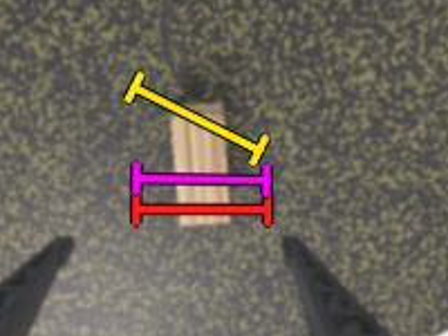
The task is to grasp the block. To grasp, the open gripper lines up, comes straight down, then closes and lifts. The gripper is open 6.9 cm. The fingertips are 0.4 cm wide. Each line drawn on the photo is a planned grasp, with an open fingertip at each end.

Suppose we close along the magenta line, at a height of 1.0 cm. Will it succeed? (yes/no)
yes
